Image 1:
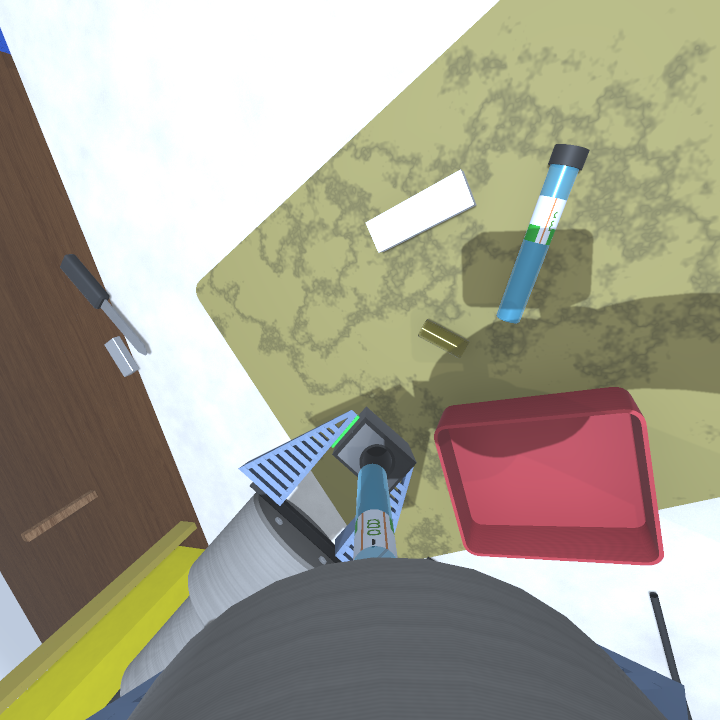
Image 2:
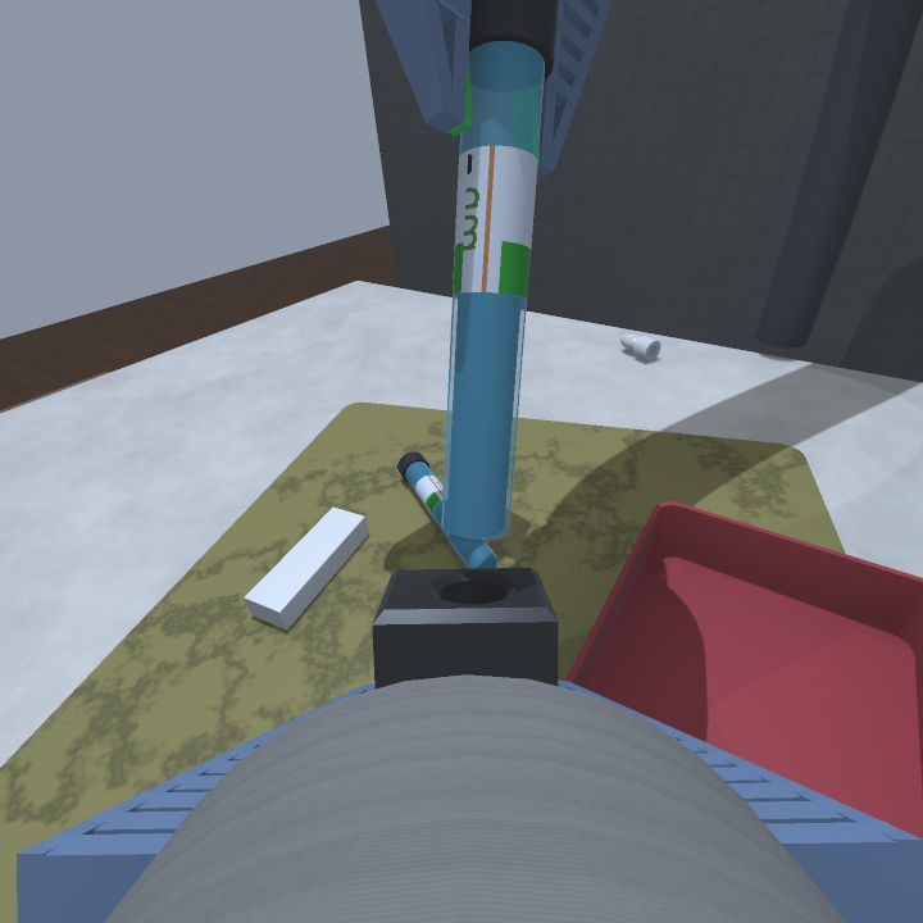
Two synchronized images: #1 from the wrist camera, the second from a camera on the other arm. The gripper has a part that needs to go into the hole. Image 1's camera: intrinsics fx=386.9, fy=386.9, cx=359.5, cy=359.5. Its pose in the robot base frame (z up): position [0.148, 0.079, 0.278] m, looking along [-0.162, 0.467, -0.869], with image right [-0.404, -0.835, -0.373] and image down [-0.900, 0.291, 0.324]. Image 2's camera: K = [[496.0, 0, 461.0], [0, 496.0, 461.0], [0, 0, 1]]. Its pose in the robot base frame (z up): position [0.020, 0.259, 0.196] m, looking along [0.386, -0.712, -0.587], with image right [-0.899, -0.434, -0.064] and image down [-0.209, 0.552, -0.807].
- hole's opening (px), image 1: (377, 462)
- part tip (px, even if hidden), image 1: (372, 476)
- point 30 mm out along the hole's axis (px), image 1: (378, 478)
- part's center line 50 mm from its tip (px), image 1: (374, 527)
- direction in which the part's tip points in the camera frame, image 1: [0.02, -0.10, 0.99]
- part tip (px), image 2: (475, 531)
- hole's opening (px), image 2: (473, 586)
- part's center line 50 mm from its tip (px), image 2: (489, 300)
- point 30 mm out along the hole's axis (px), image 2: (471, 462)
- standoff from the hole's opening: 14.9 mm
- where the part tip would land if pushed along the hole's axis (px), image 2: (476, 594)
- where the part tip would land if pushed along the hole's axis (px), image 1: (372, 468)

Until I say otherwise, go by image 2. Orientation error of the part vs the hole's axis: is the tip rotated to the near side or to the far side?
far side

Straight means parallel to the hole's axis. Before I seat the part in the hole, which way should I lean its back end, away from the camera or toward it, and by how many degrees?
Away from the camera, by 4 degrees.

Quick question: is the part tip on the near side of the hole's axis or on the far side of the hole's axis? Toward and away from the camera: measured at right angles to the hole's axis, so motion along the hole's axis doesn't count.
near side

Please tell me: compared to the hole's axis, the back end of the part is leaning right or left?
right

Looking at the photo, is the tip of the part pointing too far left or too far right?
It's pointing too far left.

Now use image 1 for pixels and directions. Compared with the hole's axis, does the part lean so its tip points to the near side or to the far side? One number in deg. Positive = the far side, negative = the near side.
-6

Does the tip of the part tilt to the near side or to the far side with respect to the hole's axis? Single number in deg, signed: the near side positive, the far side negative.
6
